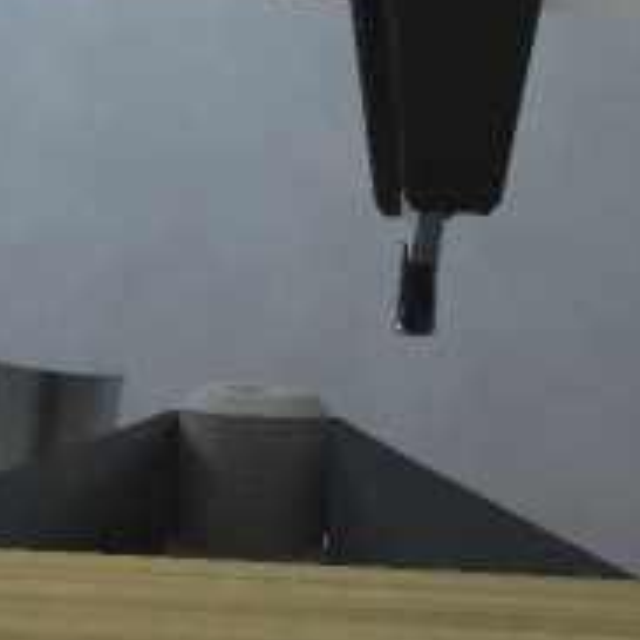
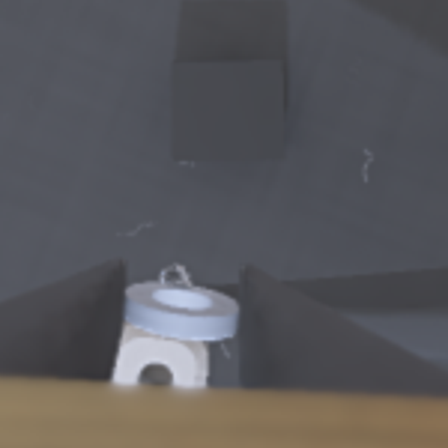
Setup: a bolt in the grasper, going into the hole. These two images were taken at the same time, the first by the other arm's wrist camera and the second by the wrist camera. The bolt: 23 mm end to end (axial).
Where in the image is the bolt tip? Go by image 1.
(414, 332)
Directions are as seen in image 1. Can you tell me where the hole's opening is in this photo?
(254, 388)
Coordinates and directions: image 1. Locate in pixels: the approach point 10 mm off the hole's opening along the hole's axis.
(259, 298)
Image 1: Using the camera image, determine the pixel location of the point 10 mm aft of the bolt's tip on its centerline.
(420, 243)
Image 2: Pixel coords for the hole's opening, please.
(155, 381)
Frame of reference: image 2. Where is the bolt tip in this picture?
(175, 280)
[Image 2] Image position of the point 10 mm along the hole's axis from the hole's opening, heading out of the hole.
(152, 406)
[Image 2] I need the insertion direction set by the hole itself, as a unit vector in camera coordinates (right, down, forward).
[0.02, 0.03, 1.00]
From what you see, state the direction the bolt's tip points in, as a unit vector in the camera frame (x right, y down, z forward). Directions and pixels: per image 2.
[-0.07, 0.03, 1.00]
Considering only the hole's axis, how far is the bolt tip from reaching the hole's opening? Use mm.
7.1 mm
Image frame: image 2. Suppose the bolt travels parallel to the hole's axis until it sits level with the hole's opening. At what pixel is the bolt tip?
(176, 269)
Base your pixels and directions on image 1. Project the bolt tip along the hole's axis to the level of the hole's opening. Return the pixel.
(412, 397)
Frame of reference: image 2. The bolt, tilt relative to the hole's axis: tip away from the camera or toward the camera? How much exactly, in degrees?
away, 1°
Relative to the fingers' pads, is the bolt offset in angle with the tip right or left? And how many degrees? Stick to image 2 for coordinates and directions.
left, 5°
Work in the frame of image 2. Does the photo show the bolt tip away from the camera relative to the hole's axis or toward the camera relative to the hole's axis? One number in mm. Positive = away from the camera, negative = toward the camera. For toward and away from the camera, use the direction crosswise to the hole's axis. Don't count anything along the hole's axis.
-17.8
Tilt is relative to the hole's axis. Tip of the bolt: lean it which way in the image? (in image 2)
Right
